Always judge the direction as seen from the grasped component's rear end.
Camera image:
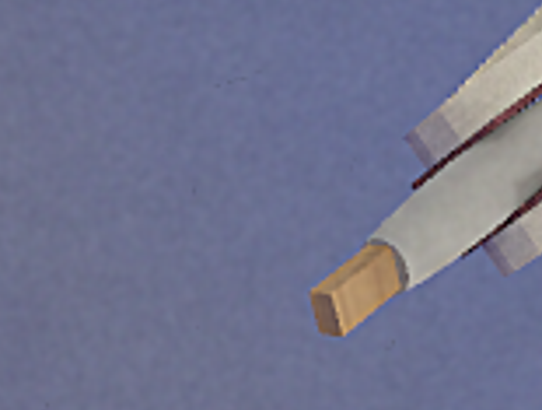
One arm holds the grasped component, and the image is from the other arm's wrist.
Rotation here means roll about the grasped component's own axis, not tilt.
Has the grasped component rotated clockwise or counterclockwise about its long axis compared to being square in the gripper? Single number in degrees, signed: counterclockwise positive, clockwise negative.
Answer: 31.5
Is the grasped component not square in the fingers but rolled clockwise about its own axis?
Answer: no
